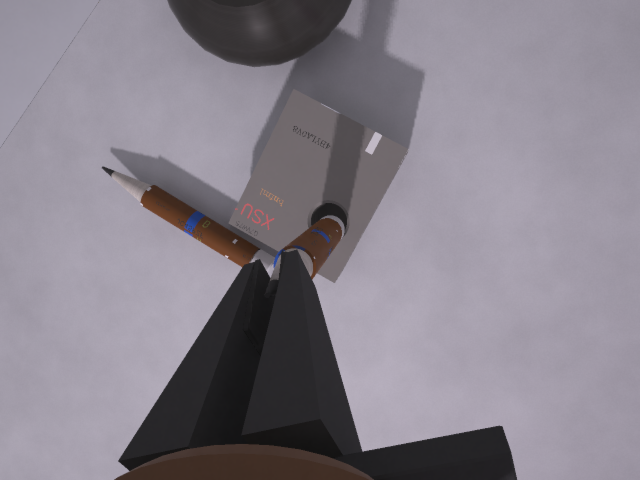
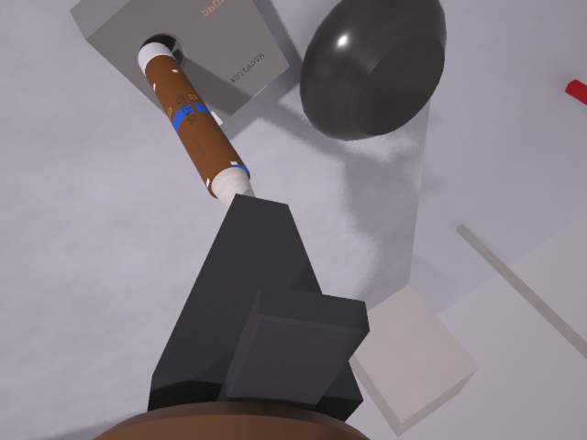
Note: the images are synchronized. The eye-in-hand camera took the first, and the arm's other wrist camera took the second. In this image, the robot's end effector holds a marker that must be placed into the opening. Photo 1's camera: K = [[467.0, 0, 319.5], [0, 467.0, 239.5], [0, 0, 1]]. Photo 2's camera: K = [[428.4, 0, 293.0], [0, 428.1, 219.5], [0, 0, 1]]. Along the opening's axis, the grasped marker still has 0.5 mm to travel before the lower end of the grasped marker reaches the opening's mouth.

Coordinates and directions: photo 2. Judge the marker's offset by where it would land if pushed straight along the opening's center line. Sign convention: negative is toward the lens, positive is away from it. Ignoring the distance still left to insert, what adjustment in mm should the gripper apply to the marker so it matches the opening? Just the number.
2.9
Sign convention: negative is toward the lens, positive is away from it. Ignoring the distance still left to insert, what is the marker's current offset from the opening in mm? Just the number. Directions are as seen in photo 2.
-2.9
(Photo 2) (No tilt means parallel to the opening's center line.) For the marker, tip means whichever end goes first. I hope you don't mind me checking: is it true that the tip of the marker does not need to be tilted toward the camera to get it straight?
No
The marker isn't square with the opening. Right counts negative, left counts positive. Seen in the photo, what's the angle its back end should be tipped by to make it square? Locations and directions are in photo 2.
-2°
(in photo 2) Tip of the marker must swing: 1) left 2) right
1
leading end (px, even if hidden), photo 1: (330, 229)
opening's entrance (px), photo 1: (328, 221)
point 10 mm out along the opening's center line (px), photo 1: (325, 223)
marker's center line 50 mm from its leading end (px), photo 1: (316, 244)
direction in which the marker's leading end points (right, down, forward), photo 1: [0.16, -0.17, 0.97]
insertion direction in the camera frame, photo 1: [0.17, -0.12, 0.98]
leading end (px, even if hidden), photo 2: (154, 58)
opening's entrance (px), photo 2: (163, 57)
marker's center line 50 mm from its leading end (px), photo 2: (187, 112)
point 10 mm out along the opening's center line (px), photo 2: (170, 67)
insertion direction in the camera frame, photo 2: [-0.50, -0.68, 0.53]
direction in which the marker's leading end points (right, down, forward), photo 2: [-0.47, -0.69, 0.56]
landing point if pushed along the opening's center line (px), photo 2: (154, 57)
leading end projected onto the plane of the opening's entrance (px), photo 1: (330, 229)
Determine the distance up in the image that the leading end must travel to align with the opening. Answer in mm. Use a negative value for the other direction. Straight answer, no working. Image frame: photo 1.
4.5
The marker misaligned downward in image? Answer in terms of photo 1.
Yes
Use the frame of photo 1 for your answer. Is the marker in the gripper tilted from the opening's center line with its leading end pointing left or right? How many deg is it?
left, 1°
